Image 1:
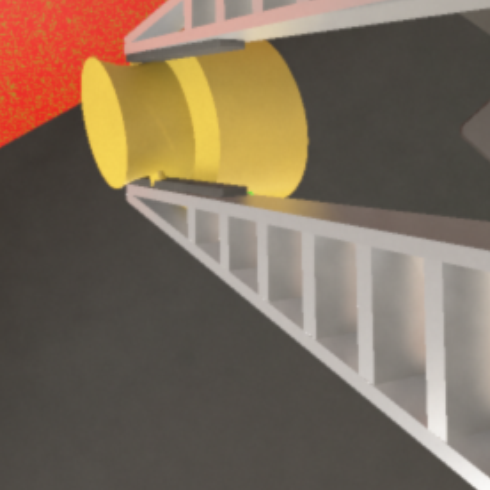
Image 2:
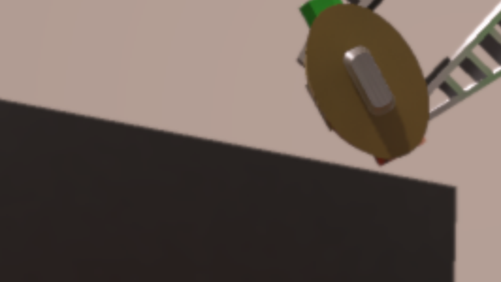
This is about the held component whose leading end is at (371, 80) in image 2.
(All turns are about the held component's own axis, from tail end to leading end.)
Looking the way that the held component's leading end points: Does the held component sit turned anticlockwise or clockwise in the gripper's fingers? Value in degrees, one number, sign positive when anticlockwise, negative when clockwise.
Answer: +18.6
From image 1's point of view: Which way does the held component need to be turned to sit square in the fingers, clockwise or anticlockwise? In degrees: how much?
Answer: 18.6 degrees clockwise
